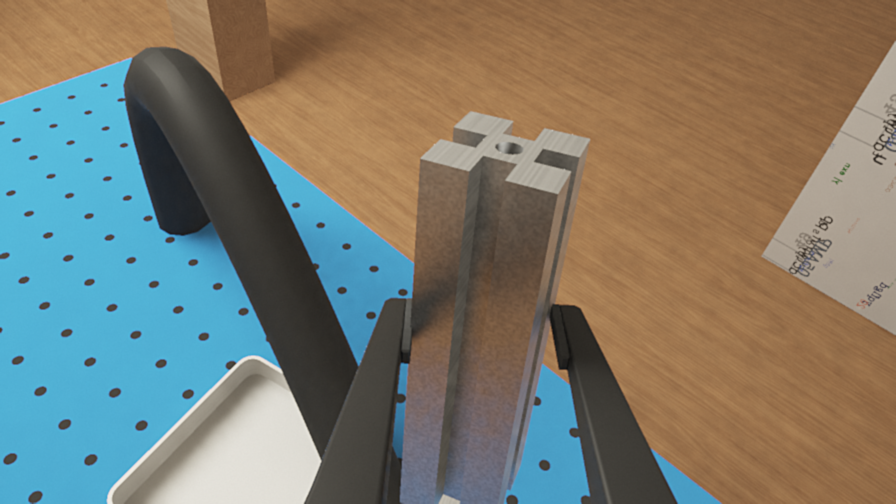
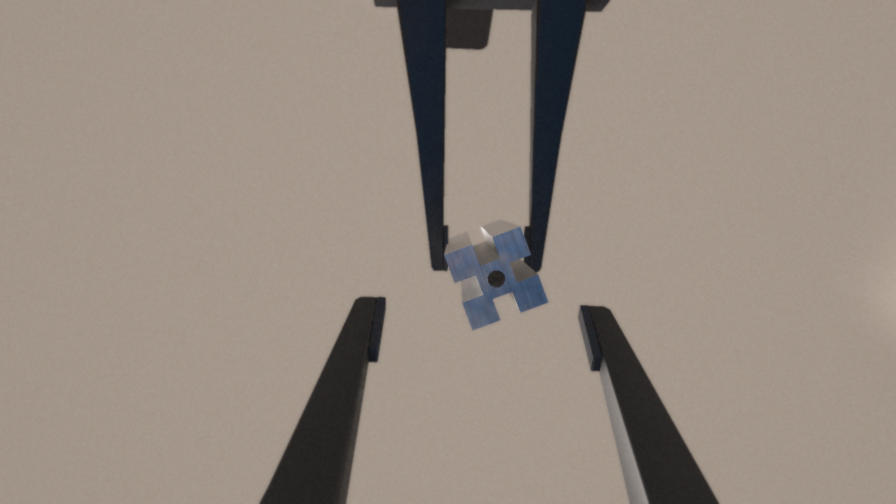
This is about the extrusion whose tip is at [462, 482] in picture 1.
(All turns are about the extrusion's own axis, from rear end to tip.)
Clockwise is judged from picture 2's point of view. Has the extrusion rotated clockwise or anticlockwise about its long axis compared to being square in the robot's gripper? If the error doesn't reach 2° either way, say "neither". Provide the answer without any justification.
anticlockwise

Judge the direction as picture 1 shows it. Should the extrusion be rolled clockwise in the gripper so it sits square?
no

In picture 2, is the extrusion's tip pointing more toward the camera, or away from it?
toward

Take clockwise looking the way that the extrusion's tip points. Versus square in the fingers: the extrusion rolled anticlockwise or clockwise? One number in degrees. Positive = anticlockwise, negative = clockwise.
-21

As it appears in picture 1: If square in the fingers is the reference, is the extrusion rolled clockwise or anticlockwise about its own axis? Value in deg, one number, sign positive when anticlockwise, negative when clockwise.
-21
